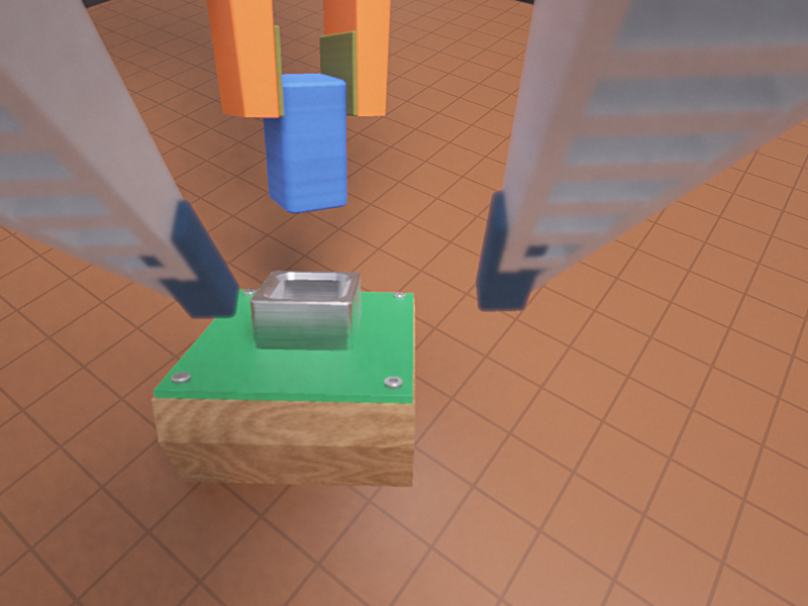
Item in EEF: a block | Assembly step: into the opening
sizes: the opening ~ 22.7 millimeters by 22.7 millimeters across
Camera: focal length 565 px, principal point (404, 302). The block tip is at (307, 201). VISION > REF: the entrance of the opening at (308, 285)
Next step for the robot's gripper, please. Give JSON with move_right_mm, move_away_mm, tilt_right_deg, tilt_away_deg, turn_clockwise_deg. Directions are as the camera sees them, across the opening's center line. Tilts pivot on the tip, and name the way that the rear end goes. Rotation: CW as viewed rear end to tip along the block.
{"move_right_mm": -0.9, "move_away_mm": -3.9, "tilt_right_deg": 0, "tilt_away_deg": 7, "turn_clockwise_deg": 32}
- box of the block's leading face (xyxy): [269, 189, 347, 214]
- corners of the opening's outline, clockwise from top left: (281, 273), (347, 275), (339, 298), (265, 296)
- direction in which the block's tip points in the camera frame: [-0.04, 0.88, 0.47]
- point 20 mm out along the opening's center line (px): (306, 225)
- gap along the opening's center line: 26.8 mm
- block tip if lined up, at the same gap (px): (305, 203)
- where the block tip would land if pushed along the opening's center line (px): (311, 281)
